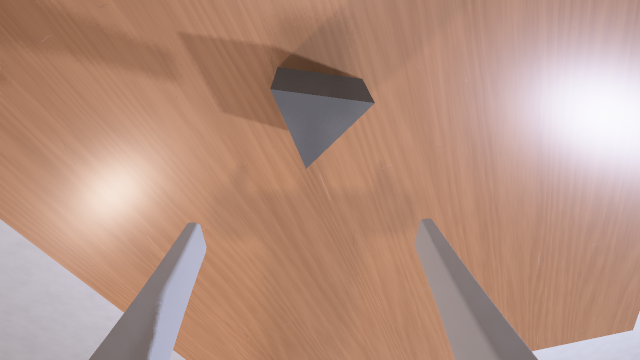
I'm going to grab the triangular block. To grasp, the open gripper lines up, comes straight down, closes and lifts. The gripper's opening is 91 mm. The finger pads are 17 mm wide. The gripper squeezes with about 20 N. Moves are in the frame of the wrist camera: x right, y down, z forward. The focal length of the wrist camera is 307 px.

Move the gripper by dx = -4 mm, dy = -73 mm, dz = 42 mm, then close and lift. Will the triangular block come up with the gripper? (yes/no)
yes

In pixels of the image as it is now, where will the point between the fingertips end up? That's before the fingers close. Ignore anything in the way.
[306, 90]

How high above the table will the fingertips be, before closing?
24 mm
